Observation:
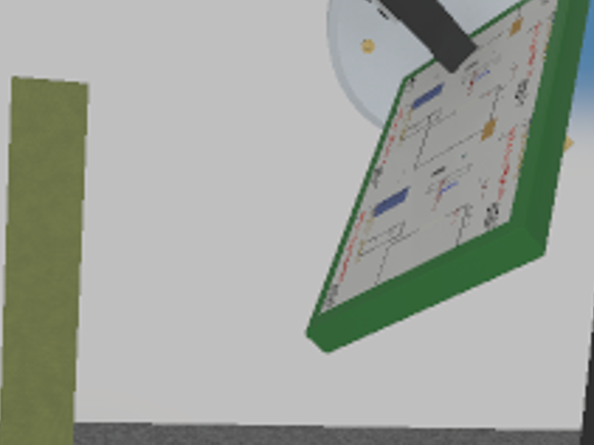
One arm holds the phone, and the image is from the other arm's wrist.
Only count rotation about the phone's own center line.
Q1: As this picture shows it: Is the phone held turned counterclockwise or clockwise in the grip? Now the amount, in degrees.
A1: 6.4° clockwise
